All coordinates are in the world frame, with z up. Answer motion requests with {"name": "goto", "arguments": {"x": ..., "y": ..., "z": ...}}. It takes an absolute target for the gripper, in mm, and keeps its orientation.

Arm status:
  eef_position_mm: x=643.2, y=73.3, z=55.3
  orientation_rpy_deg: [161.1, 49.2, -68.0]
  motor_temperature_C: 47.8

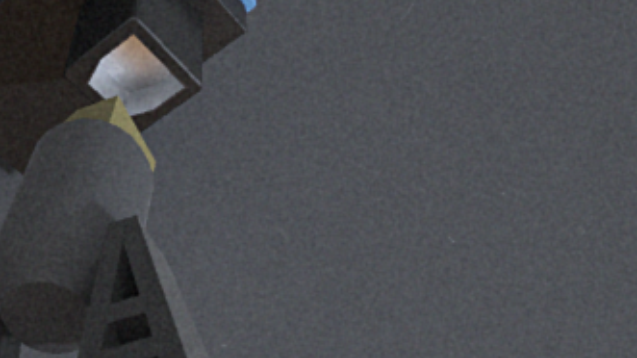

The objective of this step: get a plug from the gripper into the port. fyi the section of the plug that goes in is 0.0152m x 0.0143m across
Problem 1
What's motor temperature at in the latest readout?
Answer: 47.8 C

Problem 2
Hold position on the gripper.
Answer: {"name": "goto", "arguments": {"x": 643.2, "y": 73.3, "z": 55.3}}
